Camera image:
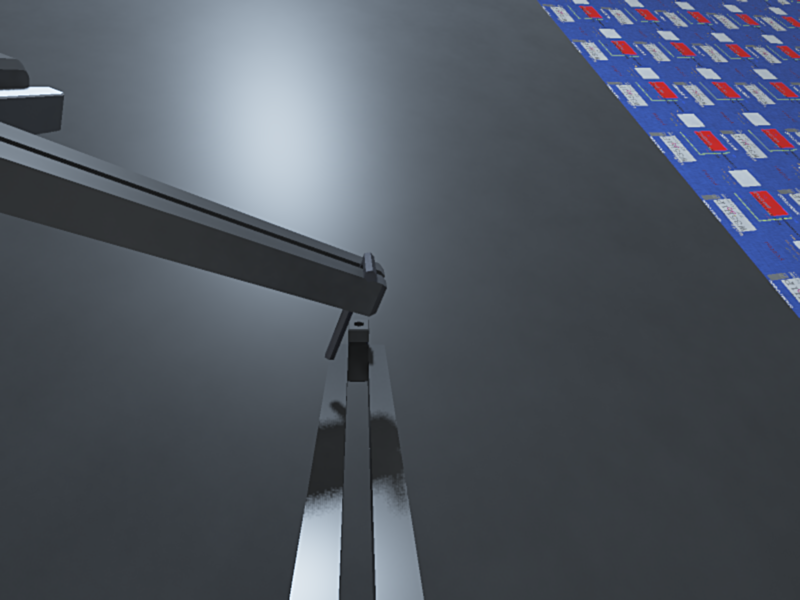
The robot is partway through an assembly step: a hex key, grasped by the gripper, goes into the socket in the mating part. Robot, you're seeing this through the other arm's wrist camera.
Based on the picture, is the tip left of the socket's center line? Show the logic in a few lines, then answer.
Tip at (329, 357), socket at (358, 324)
Gap along the axis ≈ 0.6 mm
Pushed straight in, it lands at (329, 359)
Its miss has a component of 29.0 px left
Scale that way ≈ 2.98 px/mm
Offset = 29.0 / 2.98 = 9.7 mm
Final answer: yes
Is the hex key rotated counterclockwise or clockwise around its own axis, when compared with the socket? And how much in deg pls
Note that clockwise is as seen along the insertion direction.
Hard to tell from this view: probably between 12 deg clockwise and 29 deg counterclockwise. A closer look or another angle would help.
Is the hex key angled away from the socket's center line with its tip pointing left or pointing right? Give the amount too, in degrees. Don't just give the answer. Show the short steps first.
Tip at (329, 357)
30 mm back along its center line: (362, 274)
If it were straight, that would be at (328, 268)
The difference has a component of 34.0 px right
At about 3.51 px/mm, that's 34.0 / 3.51 = 9.7 mm
Its rear end leans asin(9.7 / 30) = 19° that way, so its tip points left
Final answer: 19 deg left
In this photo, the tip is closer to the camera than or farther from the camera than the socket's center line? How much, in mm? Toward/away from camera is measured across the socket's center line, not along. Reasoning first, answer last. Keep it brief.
Tip at (329, 357), socket at (358, 324)
Gap along the axis ≈ 0.6 mm
Pushed straight in, it lands at (329, 359)
Its miss has a component of 34.9 px closer to the camera
Scale that way ≈ 1.52 px/mm
Offset = 34.9 / 1.52 = 23.0 mm
Final answer: 23.0 mm closer
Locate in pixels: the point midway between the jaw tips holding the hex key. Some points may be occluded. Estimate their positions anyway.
(380, 290)
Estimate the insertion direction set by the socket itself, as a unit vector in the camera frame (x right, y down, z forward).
[-0.06, 0.90, 0.43]
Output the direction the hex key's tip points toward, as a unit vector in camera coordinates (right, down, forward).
[-0.38, 0.85, 0.37]
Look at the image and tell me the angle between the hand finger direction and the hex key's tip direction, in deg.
90
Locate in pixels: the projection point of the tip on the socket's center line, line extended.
(358, 322)
